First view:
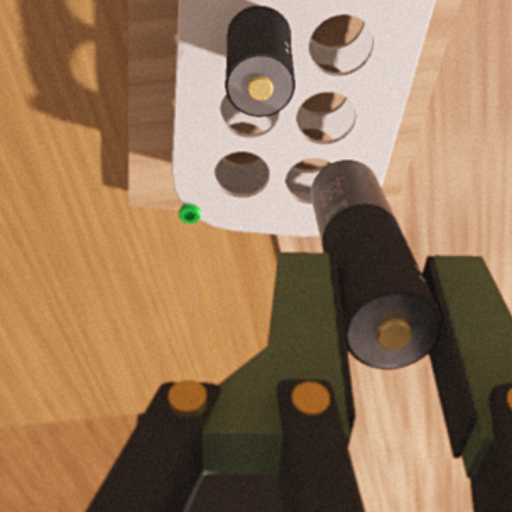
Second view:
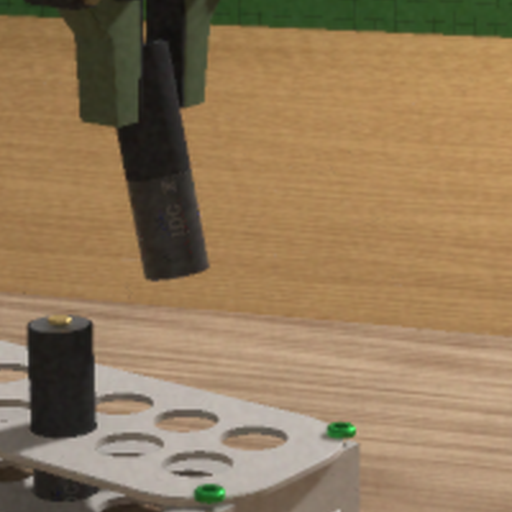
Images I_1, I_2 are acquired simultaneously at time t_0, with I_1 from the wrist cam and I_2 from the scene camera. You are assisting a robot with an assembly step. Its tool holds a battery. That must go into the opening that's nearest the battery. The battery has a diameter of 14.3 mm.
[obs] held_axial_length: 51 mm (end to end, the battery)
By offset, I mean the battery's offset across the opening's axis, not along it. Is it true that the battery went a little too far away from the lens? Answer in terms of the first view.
No
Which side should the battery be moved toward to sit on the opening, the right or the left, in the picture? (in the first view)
left
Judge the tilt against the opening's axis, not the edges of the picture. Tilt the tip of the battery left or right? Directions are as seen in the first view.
Right
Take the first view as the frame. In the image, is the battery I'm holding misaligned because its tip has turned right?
No
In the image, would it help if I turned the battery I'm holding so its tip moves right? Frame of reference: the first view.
Yes
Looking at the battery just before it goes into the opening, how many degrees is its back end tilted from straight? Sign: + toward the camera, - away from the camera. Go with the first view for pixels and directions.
+11.5°
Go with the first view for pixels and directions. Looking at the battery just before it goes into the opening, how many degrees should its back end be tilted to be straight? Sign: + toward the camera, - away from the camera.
-11.5°
